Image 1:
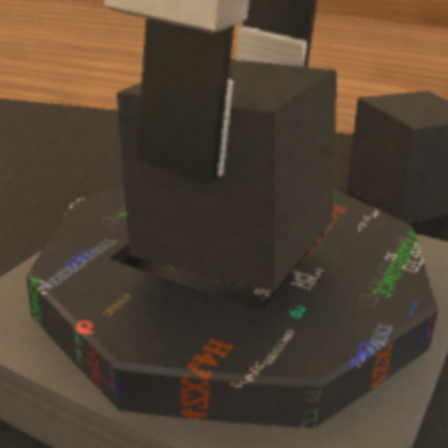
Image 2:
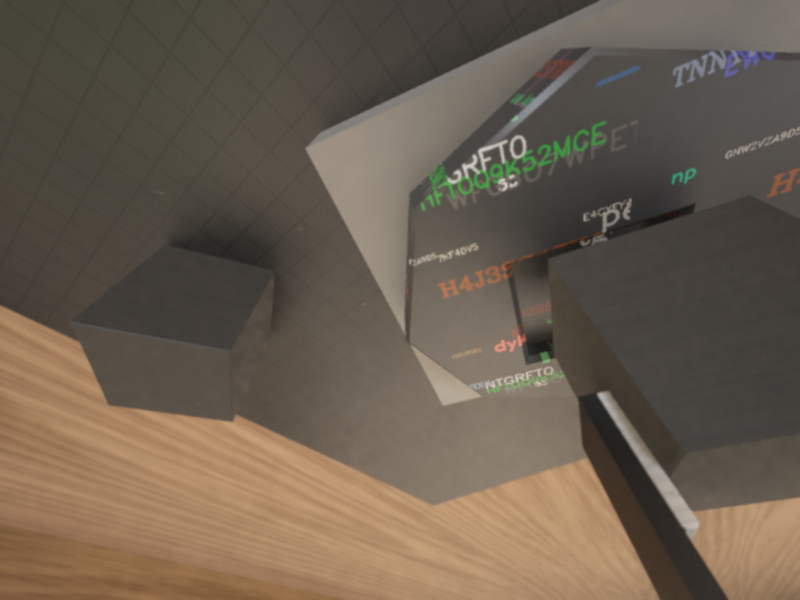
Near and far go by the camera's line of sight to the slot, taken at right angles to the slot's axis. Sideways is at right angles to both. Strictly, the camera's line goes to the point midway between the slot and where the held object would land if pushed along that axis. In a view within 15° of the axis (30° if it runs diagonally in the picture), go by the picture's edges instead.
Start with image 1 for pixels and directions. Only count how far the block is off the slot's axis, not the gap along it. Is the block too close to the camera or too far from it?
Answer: Too close
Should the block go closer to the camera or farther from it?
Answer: Farther
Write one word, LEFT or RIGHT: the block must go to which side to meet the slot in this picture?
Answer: LEFT
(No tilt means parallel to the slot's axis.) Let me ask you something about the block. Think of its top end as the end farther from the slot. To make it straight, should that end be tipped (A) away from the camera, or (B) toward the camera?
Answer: B
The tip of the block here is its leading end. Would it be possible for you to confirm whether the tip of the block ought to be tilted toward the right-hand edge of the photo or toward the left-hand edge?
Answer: It ought to be tilted toward the left-hand edge.
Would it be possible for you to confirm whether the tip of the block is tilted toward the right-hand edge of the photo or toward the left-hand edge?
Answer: It is tilted toward the right-hand edge.
